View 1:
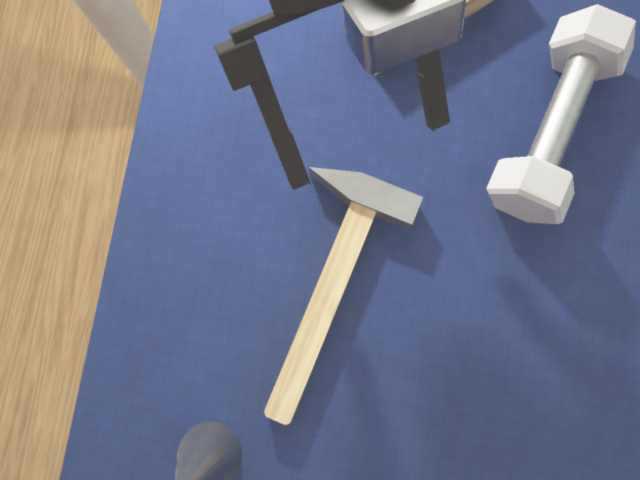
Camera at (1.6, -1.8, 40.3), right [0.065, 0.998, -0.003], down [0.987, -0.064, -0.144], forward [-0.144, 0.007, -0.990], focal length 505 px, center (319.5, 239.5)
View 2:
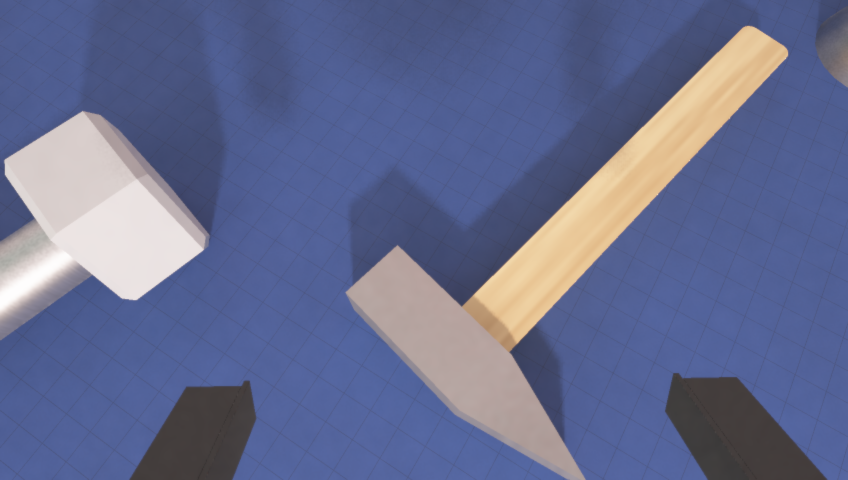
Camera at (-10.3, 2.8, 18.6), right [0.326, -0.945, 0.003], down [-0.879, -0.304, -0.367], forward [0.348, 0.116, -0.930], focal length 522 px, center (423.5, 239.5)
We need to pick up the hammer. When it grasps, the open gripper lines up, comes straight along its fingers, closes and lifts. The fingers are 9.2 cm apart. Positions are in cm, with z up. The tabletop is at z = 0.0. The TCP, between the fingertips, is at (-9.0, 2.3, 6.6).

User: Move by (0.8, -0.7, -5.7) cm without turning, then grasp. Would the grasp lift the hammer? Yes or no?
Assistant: Yes

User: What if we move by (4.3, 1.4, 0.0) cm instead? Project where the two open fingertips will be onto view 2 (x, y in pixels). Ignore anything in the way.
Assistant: (276, 212) and (638, 207)
